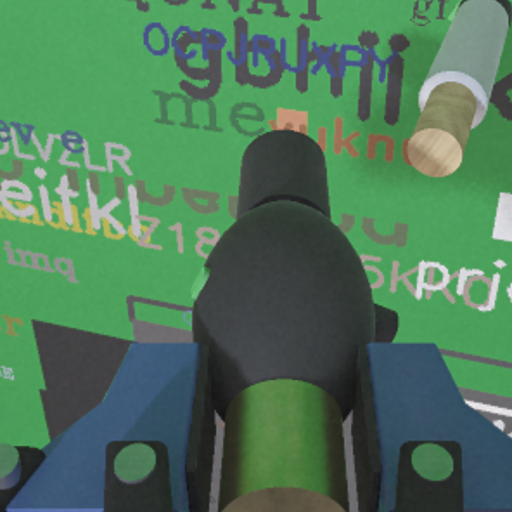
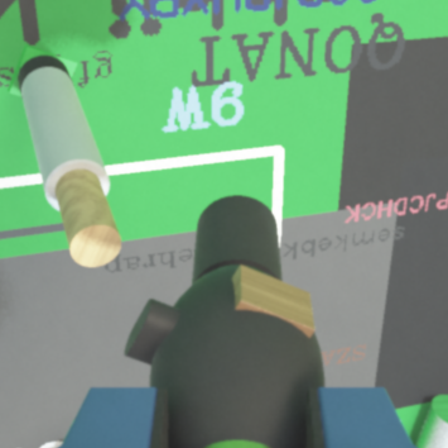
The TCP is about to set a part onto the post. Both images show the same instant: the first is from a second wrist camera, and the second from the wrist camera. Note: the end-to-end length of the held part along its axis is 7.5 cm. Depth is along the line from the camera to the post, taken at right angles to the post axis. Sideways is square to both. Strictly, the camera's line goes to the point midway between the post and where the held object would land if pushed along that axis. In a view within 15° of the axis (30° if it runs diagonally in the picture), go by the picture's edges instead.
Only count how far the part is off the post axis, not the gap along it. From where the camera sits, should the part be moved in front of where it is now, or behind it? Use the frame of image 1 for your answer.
in front
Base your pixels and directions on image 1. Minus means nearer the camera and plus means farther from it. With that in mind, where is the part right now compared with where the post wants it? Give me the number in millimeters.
+13.8 mm
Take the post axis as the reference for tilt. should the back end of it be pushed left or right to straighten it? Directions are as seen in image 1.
left
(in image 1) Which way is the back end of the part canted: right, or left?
It's canted right.
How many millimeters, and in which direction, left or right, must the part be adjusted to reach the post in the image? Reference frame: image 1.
25.3 mm, right
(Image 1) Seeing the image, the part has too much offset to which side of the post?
The left
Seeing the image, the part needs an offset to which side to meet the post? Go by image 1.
The right
